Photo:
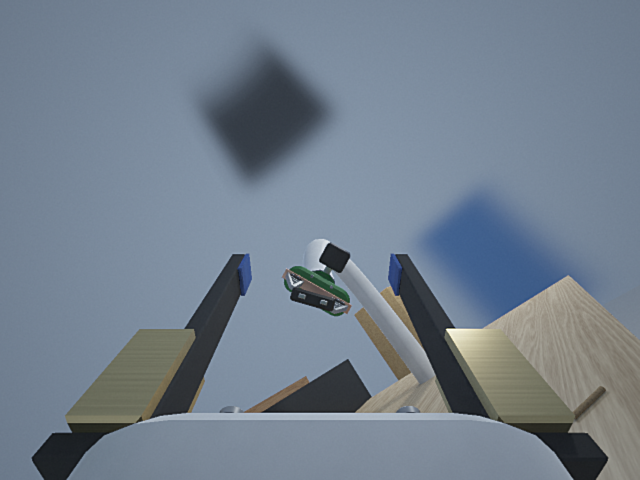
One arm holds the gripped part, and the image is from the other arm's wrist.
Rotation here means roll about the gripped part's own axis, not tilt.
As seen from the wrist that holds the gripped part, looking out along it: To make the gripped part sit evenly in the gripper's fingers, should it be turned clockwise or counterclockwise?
counterclockwise
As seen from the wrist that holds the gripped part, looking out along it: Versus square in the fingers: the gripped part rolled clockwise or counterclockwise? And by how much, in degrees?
clockwise, 13°
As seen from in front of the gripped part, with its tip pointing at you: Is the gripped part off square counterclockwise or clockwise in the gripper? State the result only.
counterclockwise
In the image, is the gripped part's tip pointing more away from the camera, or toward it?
toward
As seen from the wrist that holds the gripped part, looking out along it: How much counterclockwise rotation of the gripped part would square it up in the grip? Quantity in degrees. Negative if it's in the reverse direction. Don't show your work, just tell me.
+13
